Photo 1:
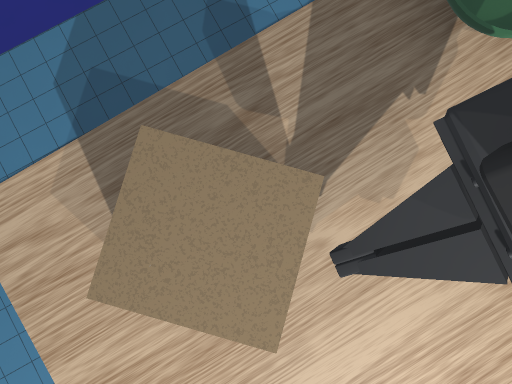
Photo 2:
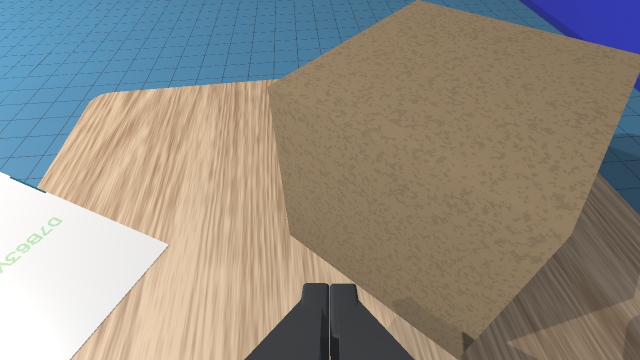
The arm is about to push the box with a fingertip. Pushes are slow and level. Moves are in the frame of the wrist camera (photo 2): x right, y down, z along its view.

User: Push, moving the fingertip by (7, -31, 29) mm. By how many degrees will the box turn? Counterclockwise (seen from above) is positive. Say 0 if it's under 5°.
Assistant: -13

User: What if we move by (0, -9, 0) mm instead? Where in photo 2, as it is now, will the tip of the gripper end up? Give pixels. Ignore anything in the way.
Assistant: (329, 281)

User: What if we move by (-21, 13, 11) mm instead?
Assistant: (266, 335)
